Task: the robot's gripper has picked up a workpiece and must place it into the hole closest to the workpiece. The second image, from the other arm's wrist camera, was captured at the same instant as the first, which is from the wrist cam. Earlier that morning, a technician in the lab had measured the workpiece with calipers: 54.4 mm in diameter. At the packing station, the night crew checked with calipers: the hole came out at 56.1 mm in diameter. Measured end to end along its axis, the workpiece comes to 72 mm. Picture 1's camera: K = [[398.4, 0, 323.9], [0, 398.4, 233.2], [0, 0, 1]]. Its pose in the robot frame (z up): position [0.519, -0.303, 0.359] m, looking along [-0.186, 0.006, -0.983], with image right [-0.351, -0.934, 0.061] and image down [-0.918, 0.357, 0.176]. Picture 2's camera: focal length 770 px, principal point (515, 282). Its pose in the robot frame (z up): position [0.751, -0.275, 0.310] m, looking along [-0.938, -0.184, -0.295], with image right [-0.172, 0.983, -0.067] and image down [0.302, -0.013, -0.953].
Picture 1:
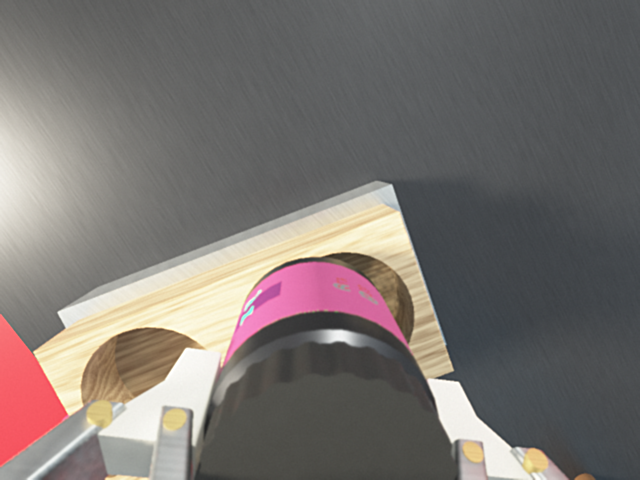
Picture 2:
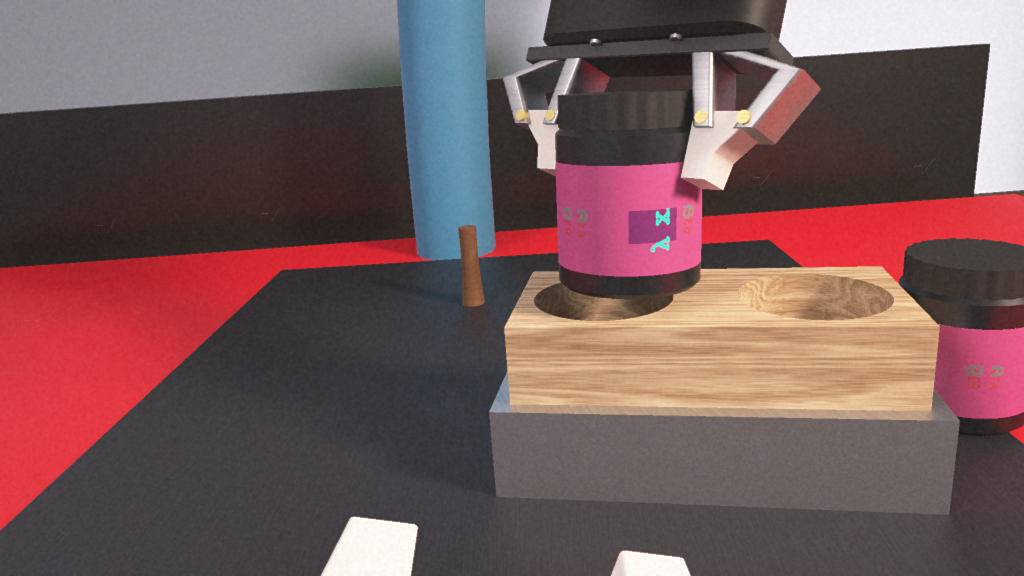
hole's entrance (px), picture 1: (344, 321)
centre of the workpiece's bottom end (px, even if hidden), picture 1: (313, 325)
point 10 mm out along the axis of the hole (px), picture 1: (347, 331)
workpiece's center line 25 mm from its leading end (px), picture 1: (317, 361)
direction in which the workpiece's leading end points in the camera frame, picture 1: [-0.06, -0.23, 0.97]
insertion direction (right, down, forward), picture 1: [-0.06, -0.18, 0.98]
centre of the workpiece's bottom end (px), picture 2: (629, 281)
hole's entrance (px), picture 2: (602, 296)
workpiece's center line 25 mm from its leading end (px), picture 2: (628, 218)
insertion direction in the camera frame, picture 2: [0.07, 0.95, 0.29]
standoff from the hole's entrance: 8.4 mm
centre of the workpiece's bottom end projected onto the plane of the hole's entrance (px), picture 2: (629, 301)
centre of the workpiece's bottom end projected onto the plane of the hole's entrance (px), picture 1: (313, 316)

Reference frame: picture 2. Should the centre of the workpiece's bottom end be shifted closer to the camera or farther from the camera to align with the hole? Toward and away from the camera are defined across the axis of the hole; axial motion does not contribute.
farther

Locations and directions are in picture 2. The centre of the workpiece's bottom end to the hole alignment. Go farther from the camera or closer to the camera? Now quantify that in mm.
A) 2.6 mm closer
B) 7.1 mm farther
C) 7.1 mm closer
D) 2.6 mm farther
B

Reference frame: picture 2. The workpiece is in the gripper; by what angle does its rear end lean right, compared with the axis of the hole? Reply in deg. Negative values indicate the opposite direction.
1

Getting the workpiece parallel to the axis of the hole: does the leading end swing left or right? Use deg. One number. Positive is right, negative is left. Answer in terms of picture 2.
1

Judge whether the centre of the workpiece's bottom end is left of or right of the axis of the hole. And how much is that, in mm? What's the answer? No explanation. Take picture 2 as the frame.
10.5 mm right

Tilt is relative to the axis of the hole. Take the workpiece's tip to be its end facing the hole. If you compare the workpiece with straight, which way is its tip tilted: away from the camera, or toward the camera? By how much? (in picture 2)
Toward the camera, 3 degrees
